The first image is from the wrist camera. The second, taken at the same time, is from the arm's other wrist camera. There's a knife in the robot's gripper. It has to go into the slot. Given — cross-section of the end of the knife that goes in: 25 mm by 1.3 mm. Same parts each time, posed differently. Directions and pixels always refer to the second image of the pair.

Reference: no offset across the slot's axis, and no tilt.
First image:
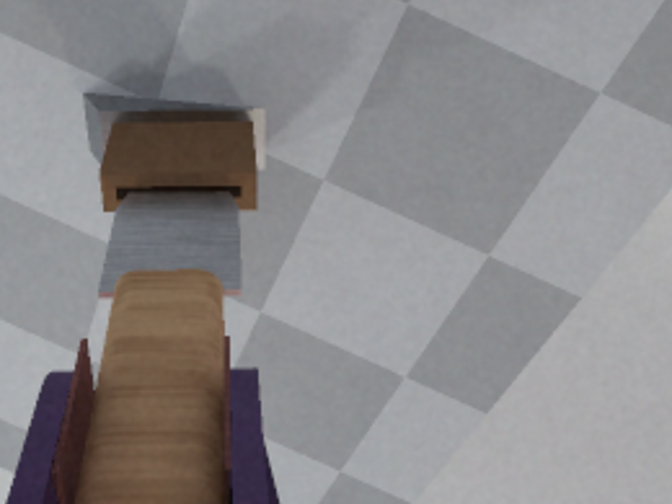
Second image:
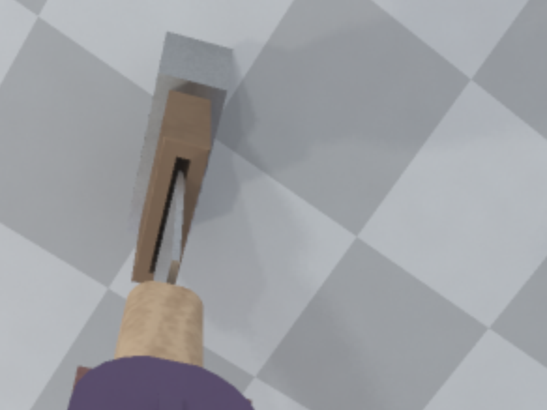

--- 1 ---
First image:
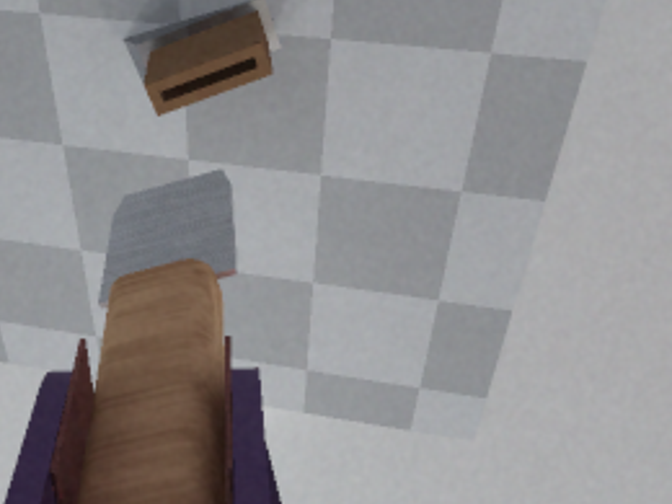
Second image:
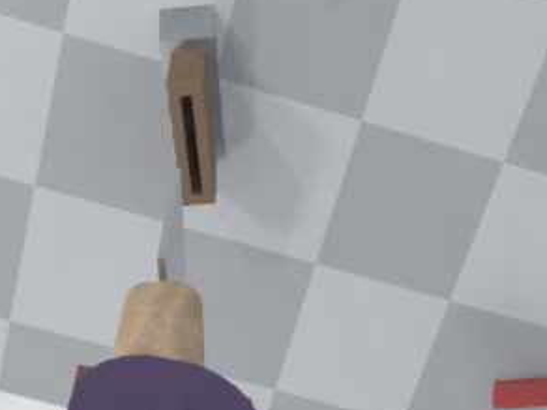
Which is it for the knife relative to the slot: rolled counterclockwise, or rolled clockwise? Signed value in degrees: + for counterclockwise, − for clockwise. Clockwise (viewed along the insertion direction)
-4
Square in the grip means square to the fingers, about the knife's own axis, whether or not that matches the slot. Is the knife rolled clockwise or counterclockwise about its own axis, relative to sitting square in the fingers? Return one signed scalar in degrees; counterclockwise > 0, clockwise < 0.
16
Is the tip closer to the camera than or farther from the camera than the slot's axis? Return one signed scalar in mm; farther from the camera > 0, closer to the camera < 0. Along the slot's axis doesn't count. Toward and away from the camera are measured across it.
-7
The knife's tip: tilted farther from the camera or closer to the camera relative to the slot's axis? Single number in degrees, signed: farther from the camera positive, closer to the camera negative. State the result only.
0
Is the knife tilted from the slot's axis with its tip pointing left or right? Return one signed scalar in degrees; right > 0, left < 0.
2
